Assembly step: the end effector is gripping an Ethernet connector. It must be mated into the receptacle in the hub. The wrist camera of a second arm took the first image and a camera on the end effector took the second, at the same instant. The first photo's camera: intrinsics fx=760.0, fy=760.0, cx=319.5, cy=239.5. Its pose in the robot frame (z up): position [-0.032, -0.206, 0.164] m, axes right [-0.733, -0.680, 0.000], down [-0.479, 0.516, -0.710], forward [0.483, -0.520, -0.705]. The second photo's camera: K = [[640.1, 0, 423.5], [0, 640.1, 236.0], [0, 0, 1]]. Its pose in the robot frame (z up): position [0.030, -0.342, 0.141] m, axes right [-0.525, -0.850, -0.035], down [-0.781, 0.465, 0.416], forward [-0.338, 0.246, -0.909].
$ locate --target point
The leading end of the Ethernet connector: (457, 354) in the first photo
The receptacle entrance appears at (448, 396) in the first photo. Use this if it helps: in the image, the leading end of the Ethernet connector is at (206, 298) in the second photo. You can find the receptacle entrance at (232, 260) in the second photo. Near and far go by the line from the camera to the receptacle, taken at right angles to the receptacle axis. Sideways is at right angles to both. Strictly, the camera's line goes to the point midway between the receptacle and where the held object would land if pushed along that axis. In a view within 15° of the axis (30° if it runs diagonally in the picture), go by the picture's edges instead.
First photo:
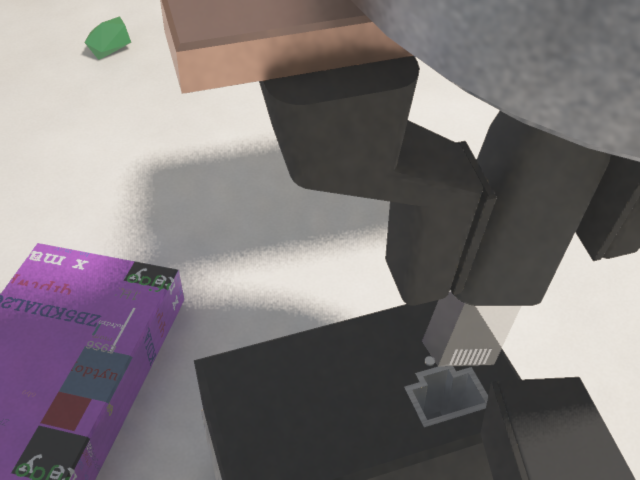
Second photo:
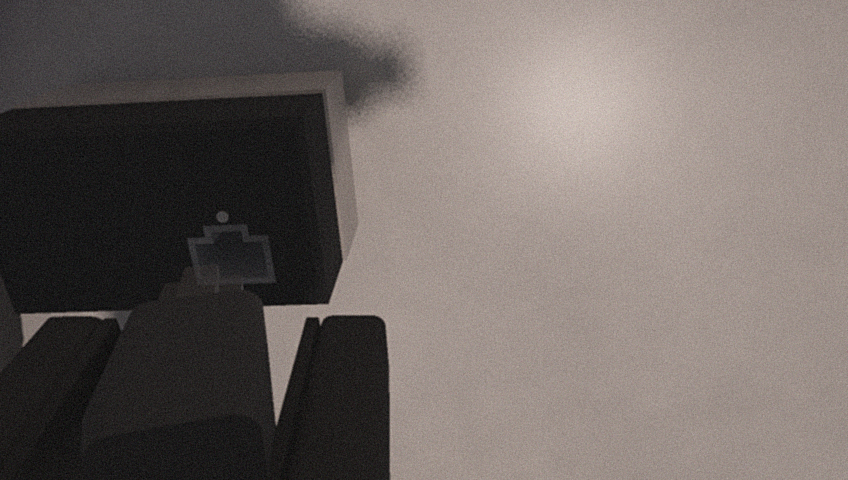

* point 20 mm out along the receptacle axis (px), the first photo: (462, 330)
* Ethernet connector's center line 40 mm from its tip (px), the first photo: (544, 153)
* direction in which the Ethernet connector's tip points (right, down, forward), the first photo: [-0.24, 0.84, 0.49]
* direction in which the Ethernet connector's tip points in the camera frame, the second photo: [-0.27, -0.24, 0.93]
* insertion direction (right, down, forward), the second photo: [0.04, -0.42, 0.91]
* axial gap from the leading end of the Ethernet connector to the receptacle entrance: 13.3 mm
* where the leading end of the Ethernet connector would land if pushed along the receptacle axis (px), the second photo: (232, 260)
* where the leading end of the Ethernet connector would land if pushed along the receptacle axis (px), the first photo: (448, 396)
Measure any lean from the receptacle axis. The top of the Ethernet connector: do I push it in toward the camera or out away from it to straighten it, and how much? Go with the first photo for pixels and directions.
In toward the camera, 18 degrees
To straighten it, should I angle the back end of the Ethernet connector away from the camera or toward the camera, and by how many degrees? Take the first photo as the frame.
Toward the camera, 18 degrees
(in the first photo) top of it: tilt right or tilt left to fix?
left
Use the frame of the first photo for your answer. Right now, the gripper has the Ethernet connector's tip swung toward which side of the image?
Left
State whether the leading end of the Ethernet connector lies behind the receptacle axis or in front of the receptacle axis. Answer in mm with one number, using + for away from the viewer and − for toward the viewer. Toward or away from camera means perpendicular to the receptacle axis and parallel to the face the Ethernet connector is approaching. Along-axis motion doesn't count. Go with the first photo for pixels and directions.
0.0
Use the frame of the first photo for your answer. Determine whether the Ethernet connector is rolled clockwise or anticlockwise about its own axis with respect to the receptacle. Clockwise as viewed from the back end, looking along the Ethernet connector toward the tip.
clockwise
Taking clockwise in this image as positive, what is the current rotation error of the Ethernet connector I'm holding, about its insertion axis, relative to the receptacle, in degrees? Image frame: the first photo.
+2°
